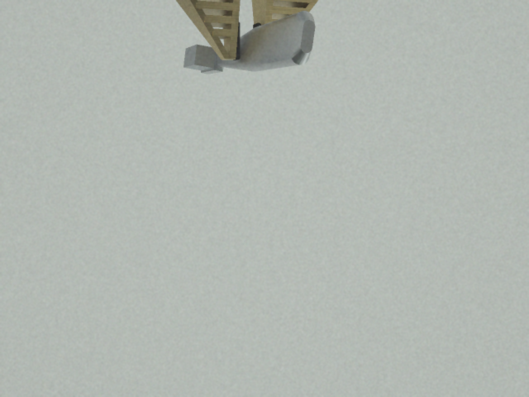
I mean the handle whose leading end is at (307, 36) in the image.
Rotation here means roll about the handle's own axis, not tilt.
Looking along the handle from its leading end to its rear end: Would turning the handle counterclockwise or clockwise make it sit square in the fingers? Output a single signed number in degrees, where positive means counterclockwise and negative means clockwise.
7.9
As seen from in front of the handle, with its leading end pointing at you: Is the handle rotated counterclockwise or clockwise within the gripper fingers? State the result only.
Clockwise
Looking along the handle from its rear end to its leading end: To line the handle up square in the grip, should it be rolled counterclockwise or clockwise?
Clockwise
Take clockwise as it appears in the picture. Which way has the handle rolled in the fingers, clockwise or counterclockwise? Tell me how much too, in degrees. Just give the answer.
Clockwise, 7.9°
